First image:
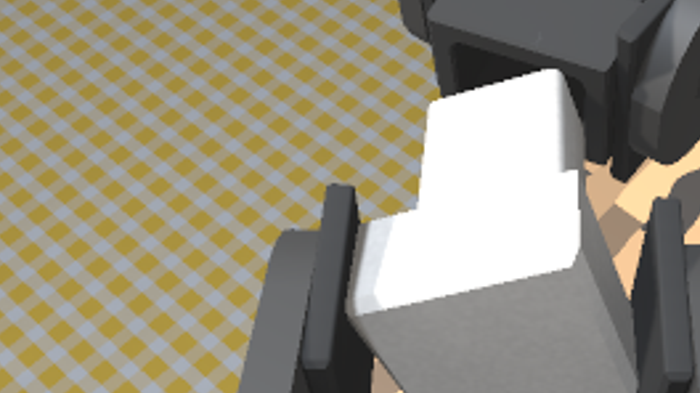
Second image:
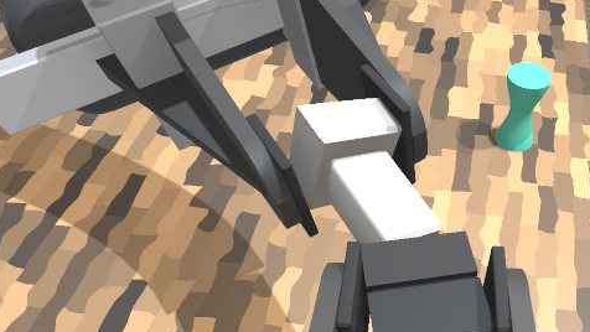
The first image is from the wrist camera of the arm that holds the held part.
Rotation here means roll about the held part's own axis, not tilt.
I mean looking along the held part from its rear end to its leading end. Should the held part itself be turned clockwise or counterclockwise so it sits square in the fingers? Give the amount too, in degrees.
clockwise, 21°

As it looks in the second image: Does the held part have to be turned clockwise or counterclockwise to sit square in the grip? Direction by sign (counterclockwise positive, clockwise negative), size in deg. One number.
21

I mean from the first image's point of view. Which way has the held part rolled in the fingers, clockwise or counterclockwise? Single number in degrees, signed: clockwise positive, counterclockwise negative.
-21

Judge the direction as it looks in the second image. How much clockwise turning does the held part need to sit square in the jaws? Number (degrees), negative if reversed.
-21
